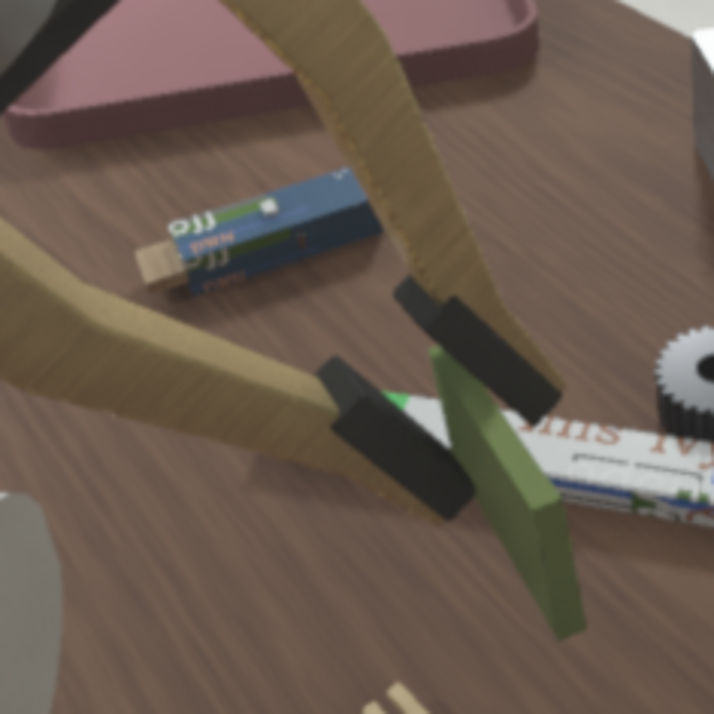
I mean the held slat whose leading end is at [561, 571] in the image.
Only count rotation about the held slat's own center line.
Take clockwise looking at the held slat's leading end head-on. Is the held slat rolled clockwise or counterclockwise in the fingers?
Clockwise

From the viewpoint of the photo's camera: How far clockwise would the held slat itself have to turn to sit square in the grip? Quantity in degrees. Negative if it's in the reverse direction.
-31.4

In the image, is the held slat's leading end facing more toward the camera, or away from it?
Toward

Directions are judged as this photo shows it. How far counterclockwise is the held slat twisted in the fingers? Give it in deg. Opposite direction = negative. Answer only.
-31.4

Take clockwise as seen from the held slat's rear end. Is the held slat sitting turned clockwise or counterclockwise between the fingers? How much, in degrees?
31.4 deg counterclockwise
